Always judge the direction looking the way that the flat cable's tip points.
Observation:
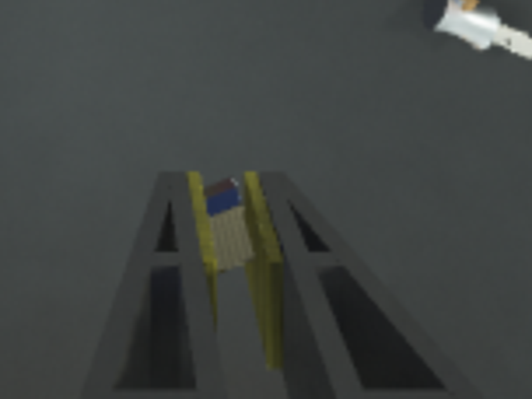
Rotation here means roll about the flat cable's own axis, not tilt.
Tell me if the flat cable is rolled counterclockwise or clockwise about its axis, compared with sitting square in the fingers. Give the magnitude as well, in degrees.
Counterclockwise, 21°

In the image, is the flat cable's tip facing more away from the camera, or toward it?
Away
